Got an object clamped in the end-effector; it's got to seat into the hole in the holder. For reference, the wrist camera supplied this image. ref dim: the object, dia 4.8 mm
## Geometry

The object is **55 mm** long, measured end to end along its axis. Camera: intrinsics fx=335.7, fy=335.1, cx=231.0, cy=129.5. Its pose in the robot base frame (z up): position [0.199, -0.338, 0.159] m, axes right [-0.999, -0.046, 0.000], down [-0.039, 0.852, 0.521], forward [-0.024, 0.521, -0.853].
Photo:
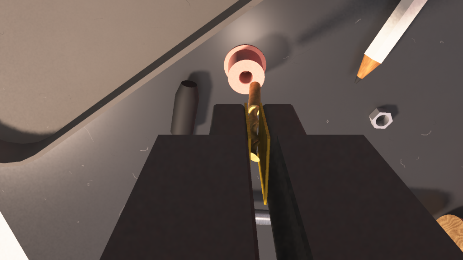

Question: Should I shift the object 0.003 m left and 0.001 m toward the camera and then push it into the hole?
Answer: No. Swing the object's tail end 4° right and 3° away from the camera, pivoting on its leading end. Then make that move, and guide it straight in.
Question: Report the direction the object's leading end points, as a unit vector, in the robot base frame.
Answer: [-0.07, 0.04, -1.00]
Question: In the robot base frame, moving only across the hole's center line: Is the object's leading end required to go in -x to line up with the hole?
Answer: no
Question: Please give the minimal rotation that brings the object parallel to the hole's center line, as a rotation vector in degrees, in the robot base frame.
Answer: [-2, -4, 0]
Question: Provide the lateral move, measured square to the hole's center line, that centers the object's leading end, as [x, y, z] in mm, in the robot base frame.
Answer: [3.4, 0.1, 0.0]
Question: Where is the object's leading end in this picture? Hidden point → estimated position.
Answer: (255, 86)
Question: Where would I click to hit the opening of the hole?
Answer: (246, 77)
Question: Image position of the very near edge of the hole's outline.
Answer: (245, 71)
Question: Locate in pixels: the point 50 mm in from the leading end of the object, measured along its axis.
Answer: (253, 147)
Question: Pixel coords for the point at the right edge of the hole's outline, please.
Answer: (252, 76)
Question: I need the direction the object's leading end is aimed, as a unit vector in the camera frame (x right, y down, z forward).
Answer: [0.07, -0.48, 0.87]
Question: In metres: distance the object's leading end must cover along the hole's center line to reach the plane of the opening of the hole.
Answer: 0.010 m
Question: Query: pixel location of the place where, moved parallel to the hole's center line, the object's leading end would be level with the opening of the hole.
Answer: (253, 77)
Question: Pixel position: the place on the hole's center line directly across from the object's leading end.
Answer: (247, 86)
